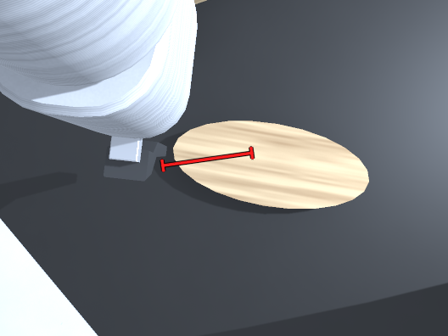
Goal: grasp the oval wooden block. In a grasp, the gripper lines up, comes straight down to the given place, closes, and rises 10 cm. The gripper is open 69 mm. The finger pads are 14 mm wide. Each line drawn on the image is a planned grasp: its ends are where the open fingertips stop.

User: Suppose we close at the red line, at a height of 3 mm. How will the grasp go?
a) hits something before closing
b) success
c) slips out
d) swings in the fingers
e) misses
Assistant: a
